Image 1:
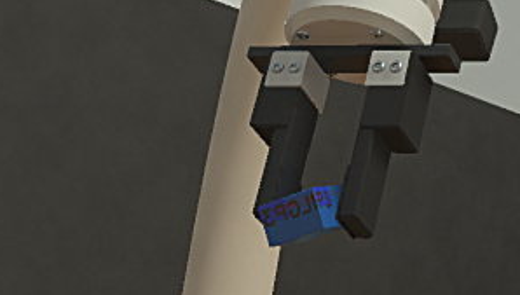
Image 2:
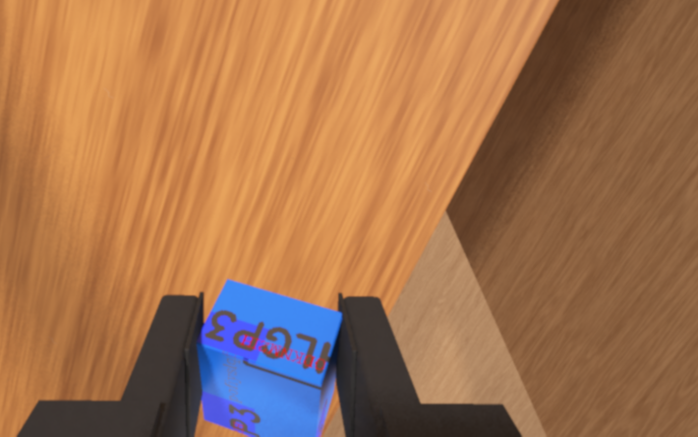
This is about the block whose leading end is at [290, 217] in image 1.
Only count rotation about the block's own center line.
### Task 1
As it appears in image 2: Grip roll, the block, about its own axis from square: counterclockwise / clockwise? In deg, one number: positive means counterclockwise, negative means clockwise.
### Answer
-19

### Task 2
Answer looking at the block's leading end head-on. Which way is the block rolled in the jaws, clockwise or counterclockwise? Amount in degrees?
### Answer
19° counterclockwise
